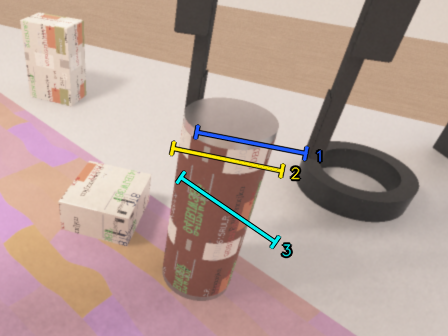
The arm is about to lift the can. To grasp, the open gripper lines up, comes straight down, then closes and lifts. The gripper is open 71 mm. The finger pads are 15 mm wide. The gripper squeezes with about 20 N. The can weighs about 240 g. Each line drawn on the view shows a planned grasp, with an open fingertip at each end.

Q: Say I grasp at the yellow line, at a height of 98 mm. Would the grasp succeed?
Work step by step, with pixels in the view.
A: Open fingertips: (172, 148) and (281, 171)
Way in: clear.
The fingers overlap it by 36 mm from their tips.
Width at the pads: 50 mm
Once gripped, the pads press on it about 20° from head-on.
Weight: about 240 g
Center of mass: (210, 208), 14 mm horizontally from the middle of where it's gripped
The pads can hold that.
Answer: Yes.
